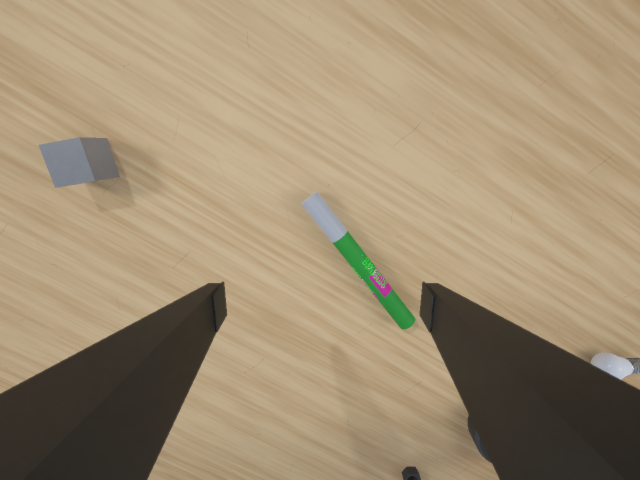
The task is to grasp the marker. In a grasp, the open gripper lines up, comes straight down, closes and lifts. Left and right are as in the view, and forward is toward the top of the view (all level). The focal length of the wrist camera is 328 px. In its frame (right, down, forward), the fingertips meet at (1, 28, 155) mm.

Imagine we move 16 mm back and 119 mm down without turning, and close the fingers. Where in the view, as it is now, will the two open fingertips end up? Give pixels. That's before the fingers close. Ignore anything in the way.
(268, 251) and (378, 251)

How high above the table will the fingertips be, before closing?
6 mm

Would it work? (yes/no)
yes
